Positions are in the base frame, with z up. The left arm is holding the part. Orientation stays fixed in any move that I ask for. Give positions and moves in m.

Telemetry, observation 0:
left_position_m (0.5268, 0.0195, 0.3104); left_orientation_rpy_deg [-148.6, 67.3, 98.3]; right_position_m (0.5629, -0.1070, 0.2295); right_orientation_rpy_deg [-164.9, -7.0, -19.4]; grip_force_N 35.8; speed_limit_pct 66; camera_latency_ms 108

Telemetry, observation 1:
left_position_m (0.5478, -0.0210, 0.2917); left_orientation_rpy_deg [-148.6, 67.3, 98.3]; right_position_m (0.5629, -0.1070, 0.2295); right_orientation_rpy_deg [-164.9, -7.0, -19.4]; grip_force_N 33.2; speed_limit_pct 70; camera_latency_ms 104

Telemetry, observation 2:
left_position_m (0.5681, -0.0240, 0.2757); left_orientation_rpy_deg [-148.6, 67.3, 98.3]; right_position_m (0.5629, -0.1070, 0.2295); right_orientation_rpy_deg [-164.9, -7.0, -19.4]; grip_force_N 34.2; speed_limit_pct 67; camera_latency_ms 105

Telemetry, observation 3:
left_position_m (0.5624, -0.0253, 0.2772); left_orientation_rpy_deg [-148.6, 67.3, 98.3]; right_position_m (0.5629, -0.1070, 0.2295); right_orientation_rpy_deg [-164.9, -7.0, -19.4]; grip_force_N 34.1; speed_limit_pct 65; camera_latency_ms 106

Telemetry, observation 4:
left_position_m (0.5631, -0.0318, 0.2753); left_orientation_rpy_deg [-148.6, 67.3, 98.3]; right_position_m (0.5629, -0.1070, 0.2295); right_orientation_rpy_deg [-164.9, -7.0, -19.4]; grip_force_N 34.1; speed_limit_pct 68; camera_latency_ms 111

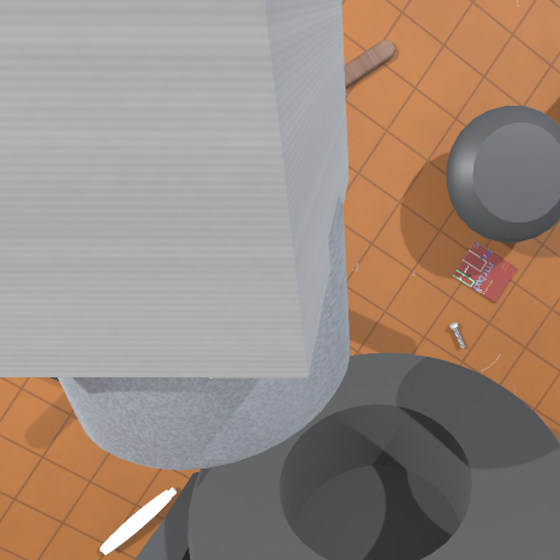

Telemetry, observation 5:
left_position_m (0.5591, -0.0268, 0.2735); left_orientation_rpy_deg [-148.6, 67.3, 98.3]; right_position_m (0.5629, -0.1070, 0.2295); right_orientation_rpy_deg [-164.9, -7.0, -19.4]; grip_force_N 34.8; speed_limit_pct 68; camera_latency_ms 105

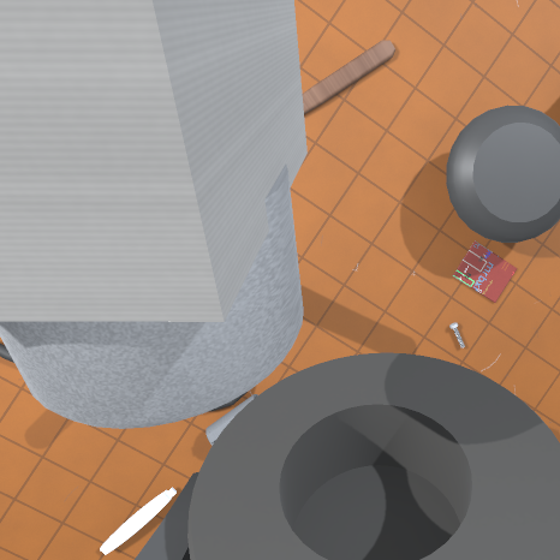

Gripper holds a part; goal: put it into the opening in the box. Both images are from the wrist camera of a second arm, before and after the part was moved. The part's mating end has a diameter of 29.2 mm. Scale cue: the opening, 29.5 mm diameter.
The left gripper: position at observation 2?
(0.5681, -0.0240, 0.2757)
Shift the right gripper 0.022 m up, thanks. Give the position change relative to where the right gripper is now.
(0.0000, 0.0000, 0.0220)
